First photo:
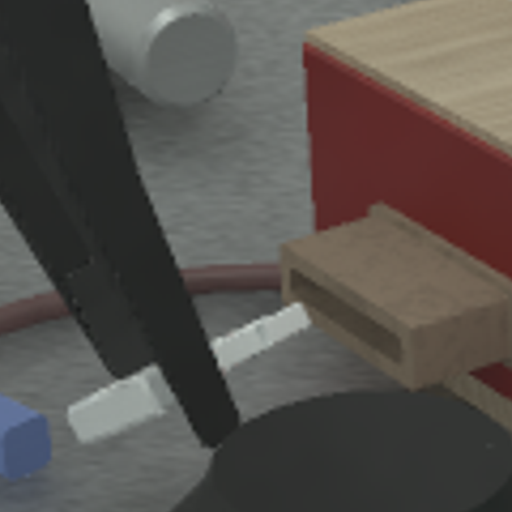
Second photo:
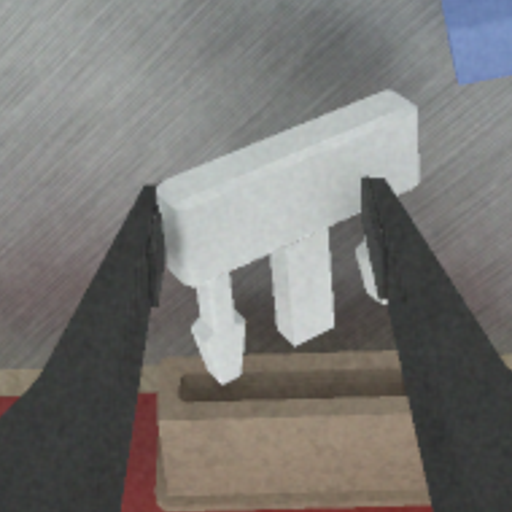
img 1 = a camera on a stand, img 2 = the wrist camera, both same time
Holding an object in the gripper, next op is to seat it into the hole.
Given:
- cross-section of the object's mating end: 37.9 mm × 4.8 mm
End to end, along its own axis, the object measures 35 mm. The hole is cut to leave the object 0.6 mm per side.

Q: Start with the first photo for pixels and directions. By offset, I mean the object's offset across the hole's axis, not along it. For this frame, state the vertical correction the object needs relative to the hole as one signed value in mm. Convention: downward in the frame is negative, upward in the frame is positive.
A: -2 mm
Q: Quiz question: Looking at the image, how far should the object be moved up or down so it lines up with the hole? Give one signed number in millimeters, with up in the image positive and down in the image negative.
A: -2 mm
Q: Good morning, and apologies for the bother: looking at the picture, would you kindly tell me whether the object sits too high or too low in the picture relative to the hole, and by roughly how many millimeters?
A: Too high, by 2 mm
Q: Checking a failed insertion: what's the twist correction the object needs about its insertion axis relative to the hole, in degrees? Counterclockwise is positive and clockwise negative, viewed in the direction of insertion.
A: -32°
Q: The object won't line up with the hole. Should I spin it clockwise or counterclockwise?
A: Spin it 32° clockwise.
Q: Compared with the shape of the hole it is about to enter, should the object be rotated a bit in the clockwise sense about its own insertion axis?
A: Yes
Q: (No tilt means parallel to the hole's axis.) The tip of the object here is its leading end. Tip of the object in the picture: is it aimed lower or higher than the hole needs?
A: higher
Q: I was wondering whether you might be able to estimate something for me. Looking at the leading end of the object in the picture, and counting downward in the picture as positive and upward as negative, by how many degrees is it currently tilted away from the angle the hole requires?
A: -9°
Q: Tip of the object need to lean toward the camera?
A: No
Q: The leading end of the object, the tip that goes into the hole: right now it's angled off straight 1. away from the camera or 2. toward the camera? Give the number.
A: 2
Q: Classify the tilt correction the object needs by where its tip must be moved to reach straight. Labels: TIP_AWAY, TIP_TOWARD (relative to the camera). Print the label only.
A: TIP_AWAY
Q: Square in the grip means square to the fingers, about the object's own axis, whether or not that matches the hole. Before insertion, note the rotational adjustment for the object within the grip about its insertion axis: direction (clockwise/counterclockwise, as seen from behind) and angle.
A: Clockwise, 32°
